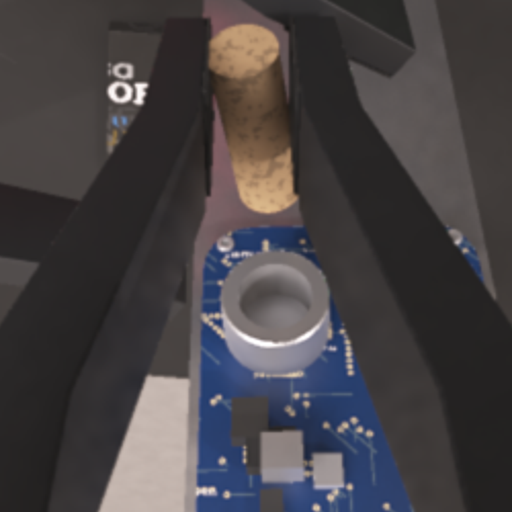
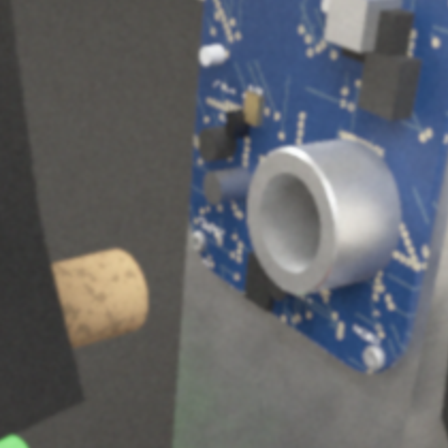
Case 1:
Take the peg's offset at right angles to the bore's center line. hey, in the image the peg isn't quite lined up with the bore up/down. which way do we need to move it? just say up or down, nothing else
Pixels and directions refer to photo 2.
up
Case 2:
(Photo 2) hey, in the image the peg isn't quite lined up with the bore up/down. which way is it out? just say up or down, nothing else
down
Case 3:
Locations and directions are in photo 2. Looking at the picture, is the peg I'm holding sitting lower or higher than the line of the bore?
lower
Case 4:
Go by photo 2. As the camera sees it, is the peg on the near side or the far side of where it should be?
the far side
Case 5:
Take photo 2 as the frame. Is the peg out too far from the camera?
Yes
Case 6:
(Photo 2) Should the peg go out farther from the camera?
No
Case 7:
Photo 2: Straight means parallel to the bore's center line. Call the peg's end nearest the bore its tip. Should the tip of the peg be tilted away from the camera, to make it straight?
No
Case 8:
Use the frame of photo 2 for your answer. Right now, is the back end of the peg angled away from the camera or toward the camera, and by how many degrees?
Toward the camera, 5.4 degrees
